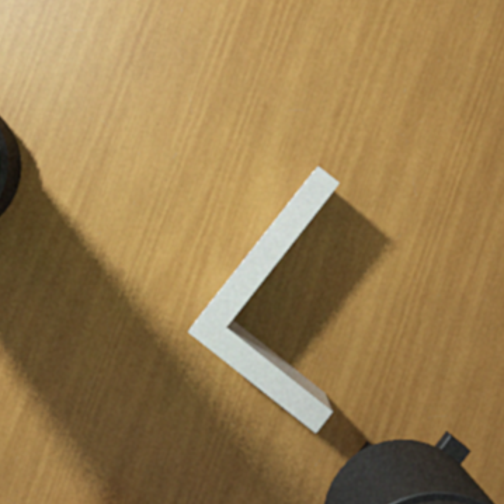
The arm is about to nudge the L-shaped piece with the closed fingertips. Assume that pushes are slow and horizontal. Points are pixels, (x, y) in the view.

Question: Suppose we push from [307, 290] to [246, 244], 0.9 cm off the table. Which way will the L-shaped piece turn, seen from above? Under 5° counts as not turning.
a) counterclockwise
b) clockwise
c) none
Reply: a
